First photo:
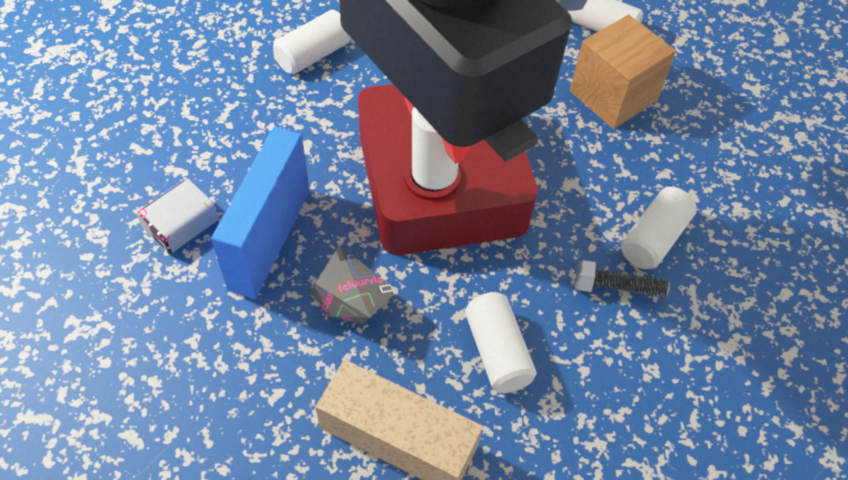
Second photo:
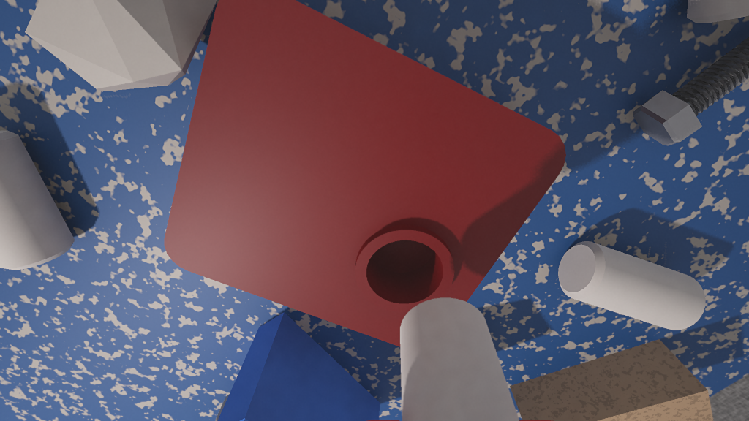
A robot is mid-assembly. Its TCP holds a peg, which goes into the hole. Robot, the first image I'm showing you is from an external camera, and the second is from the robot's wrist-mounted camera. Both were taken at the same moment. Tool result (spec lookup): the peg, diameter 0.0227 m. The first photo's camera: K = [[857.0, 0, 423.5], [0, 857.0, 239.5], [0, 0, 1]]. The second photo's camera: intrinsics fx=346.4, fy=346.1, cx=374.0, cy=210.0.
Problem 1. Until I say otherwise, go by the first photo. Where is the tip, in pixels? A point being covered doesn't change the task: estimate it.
[434, 173]
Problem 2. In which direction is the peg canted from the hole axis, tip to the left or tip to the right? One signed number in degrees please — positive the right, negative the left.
+1
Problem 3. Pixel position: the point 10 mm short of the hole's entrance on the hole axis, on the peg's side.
[433, 162]
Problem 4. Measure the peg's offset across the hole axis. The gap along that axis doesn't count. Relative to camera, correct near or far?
Far
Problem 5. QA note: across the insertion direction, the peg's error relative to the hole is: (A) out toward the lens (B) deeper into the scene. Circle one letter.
A
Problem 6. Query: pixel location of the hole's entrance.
[432, 174]
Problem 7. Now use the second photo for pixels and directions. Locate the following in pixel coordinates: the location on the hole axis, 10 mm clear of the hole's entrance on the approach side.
[406, 294]
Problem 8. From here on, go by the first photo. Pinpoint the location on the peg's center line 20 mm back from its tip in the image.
[435, 148]
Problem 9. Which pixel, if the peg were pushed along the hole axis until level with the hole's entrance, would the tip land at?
[433, 191]
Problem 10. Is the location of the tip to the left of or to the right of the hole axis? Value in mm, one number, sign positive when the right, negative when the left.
+1
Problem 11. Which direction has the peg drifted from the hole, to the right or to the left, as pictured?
It has drifted to the right.
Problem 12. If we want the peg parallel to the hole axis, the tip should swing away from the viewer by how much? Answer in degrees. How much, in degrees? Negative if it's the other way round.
+1
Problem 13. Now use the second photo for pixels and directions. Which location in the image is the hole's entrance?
[404, 273]
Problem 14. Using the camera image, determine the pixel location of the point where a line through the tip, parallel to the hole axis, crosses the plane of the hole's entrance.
[434, 290]
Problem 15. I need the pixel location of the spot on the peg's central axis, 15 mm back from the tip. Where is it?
[450, 374]
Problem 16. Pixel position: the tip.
[442, 326]
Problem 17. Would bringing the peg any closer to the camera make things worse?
No
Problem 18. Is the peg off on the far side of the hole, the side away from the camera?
Yes
